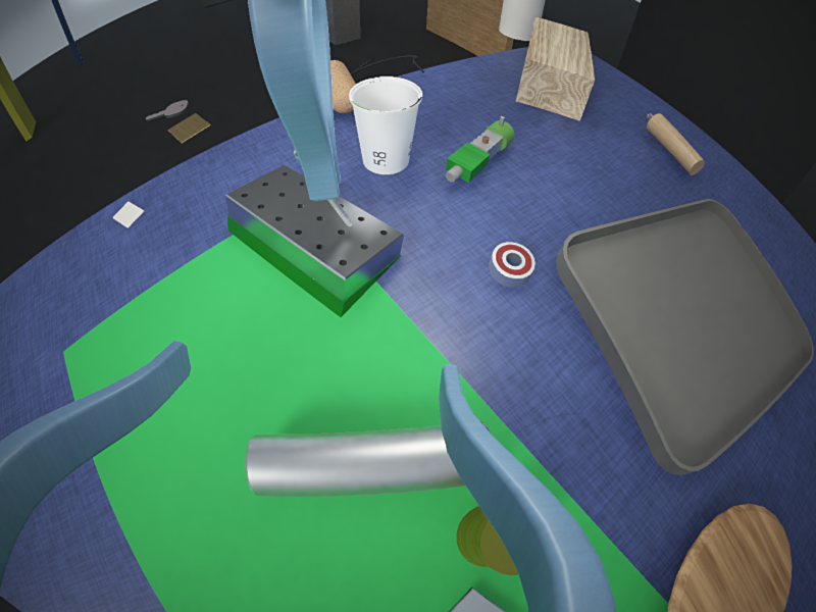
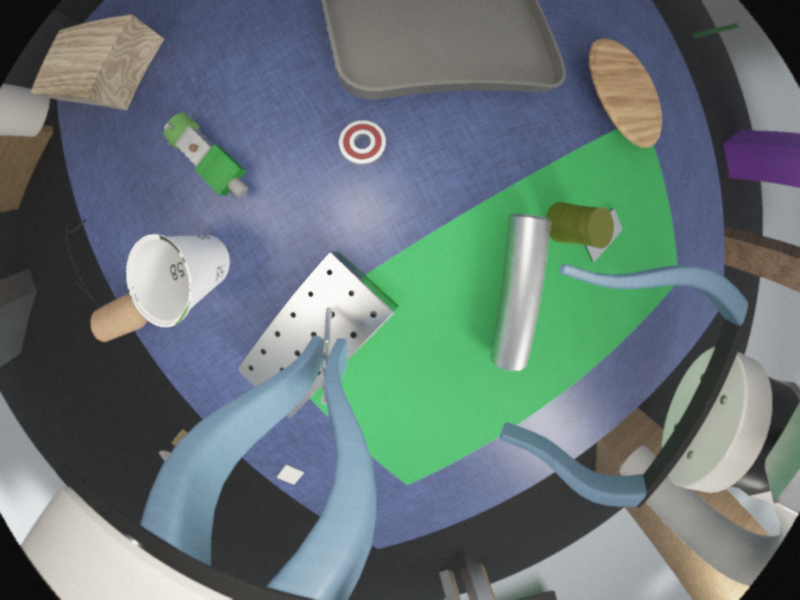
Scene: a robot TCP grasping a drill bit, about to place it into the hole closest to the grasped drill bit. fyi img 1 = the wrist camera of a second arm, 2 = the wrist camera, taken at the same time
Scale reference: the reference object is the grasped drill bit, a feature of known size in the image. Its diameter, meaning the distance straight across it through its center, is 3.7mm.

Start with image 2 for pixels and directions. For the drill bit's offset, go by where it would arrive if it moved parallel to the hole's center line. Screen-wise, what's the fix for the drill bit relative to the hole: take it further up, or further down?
Take it further down on the screen.

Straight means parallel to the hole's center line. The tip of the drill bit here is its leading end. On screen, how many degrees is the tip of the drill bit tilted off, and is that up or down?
29°, up

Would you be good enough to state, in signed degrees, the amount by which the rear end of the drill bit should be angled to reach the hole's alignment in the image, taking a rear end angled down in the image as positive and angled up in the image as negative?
-29°

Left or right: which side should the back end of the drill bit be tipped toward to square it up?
Left
